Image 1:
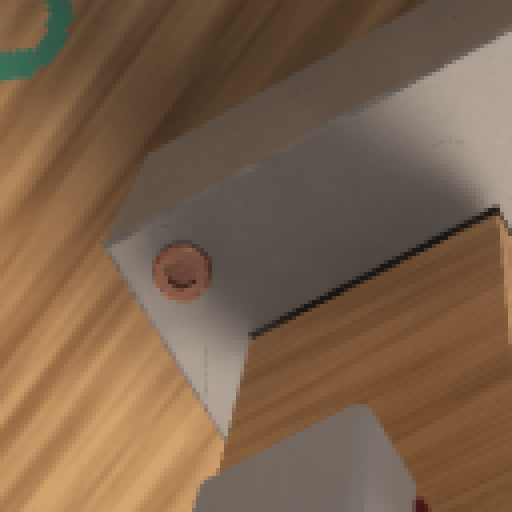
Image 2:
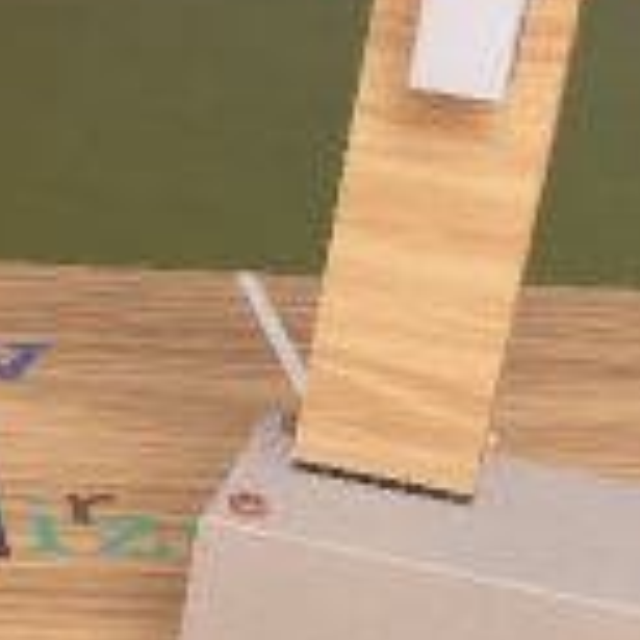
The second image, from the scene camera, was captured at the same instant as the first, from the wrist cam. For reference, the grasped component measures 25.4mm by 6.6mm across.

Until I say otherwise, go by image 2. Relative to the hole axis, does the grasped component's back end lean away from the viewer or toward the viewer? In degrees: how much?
0°
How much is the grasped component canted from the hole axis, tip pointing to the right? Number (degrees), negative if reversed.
0
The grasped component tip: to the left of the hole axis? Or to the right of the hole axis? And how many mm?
0.1 mm right
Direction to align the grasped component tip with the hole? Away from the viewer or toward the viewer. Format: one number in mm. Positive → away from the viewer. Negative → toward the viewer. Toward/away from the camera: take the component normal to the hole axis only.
0.1
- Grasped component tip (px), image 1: (389, 307)
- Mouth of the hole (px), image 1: (389, 302)
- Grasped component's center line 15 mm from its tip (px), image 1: (386, 367)
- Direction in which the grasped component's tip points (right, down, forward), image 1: [0.06, -0.31, 0.95]
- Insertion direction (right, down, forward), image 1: [0.06, -0.31, 0.95]
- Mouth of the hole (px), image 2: (383, 478)
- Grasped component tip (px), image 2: (385, 469)
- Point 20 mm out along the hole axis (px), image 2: (408, 347)
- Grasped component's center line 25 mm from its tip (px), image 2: (418, 303)
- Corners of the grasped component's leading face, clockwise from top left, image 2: (301, 442), (479, 479), (471, 496), (292, 459)
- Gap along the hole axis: 1.5 mm
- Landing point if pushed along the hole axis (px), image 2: (383, 478)
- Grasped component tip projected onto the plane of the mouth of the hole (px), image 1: (390, 302)
